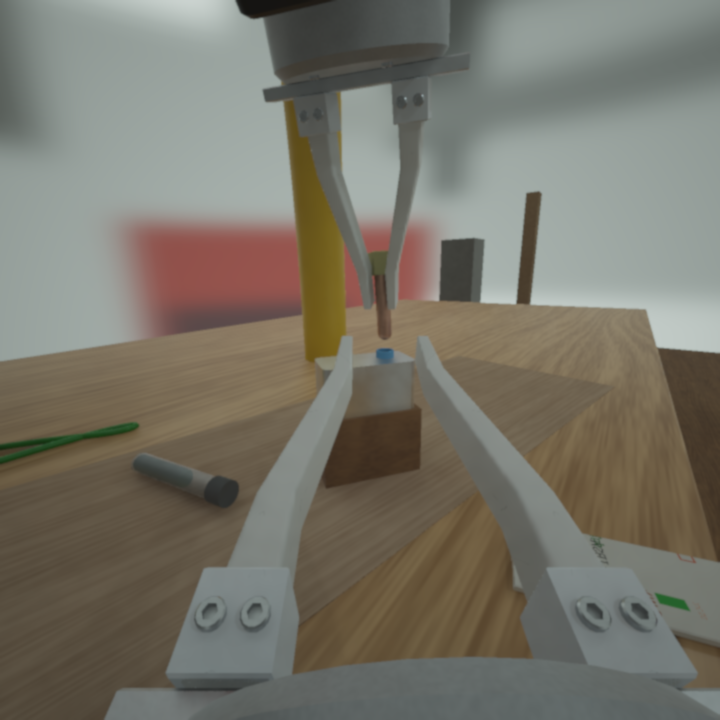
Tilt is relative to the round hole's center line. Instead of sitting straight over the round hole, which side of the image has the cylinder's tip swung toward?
Right

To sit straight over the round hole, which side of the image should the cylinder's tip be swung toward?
Left
